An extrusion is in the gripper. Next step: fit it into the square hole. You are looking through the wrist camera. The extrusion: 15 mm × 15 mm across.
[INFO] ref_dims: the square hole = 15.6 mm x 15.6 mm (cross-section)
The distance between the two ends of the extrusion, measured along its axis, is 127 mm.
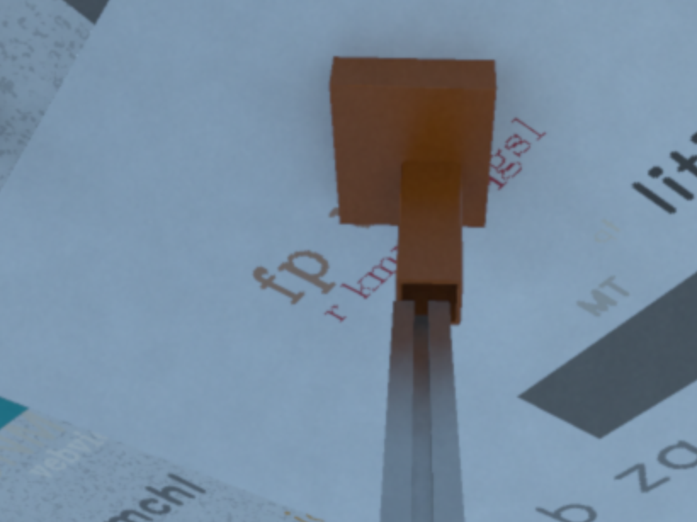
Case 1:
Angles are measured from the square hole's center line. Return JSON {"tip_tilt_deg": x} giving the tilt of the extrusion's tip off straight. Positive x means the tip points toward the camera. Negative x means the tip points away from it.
{"tip_tilt_deg": -22}
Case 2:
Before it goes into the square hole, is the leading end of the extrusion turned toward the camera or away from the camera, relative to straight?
away
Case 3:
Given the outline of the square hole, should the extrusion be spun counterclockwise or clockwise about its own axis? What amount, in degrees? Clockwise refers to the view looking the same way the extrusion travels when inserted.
0 degrees
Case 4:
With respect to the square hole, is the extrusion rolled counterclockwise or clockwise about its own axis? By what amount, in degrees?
0 degrees
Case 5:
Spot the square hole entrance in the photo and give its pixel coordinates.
(428,302)
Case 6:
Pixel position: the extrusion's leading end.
(420,326)
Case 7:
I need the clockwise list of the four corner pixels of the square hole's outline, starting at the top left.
(400,282), (457,284), (455,322), (400,321)
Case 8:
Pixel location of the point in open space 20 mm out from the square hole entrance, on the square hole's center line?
(427,359)
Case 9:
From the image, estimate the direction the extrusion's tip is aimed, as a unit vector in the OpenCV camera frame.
[-0.01, -0.42, 0.91]
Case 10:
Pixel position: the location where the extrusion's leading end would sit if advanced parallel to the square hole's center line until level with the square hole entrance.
(421,303)
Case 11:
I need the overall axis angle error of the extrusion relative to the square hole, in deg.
22 degrees
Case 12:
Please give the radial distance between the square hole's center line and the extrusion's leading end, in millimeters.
2 mm
